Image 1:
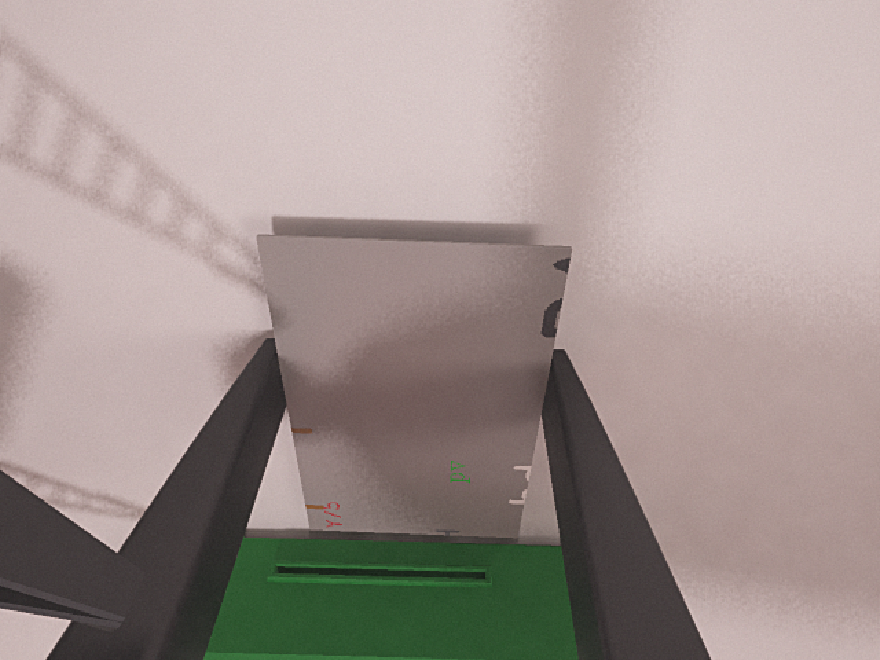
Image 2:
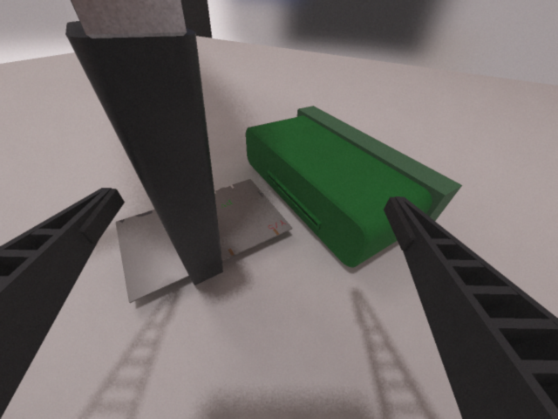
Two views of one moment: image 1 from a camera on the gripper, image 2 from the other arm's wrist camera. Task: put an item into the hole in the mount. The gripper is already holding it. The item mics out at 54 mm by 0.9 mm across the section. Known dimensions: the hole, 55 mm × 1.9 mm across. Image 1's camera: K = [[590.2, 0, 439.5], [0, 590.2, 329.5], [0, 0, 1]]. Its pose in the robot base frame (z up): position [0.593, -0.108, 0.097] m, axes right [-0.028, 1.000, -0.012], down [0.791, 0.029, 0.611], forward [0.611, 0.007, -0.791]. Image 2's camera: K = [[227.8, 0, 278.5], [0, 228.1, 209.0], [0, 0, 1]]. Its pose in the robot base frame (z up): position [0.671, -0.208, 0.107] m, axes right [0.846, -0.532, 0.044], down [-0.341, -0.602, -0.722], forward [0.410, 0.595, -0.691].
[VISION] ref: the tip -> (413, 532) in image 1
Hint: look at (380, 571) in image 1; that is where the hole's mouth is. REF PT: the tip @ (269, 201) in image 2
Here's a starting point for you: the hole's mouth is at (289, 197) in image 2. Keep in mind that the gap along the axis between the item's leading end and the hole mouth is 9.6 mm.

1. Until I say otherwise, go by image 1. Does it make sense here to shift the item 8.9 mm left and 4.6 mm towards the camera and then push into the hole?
Yes. It's already straight, so go ahead.
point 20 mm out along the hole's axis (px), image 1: (378, 527)
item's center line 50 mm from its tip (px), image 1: (414, 393)
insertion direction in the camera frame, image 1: [-0.03, 0.79, 0.61]
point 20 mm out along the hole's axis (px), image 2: (261, 208)
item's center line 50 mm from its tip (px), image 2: (193, 229)
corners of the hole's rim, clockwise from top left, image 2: (268, 174), (316, 223), (315, 225), (268, 176)
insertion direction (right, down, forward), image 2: [0.85, -0.34, 0.41]
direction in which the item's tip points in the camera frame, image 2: [0.85, -0.34, 0.41]
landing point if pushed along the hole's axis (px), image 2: (281, 196)
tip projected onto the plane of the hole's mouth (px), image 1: (413, 553)
